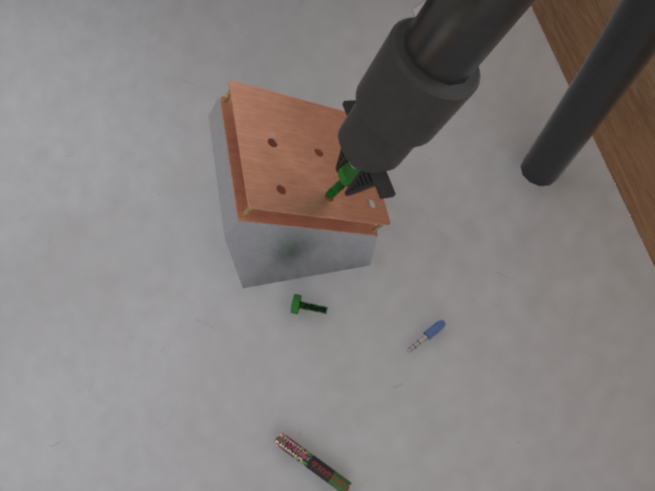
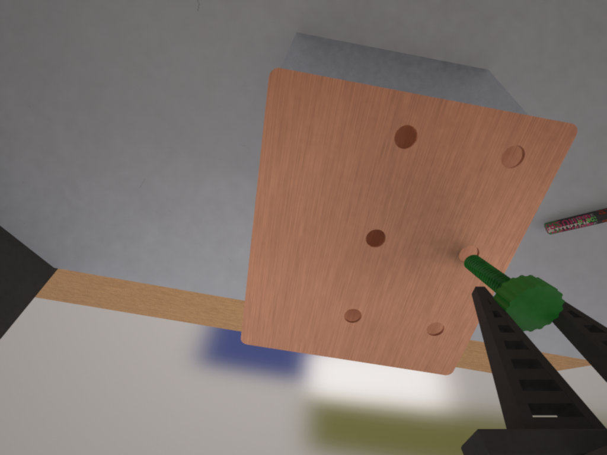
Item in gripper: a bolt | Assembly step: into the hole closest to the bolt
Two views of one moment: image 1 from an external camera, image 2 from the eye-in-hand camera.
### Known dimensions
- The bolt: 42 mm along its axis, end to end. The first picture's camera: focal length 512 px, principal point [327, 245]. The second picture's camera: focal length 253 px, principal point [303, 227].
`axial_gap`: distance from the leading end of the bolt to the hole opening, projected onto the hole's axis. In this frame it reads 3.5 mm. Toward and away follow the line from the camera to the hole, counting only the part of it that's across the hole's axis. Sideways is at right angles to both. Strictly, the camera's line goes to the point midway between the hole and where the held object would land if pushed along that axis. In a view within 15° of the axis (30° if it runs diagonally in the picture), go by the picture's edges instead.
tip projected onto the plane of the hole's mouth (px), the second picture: [468, 259]
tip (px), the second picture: [472, 261]
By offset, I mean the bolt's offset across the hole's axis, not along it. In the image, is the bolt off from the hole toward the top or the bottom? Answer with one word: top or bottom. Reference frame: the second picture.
bottom
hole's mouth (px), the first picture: [329, 196]
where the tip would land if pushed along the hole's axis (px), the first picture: [327, 197]
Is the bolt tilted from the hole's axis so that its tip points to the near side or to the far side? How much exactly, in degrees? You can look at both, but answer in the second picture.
1° to the near side
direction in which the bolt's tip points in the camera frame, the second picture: [0.00, -0.35, 0.94]
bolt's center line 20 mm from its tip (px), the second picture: [496, 280]
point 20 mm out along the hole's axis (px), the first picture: [340, 186]
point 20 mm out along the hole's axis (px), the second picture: [491, 271]
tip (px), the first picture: [329, 195]
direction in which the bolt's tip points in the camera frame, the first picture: [-0.54, 0.42, 0.73]
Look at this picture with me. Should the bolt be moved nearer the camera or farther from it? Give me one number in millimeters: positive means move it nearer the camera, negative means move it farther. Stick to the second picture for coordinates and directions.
+2.0 mm
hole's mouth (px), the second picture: [469, 254]
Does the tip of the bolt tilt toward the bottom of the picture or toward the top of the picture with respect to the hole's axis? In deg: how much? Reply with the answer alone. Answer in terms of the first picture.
1° up
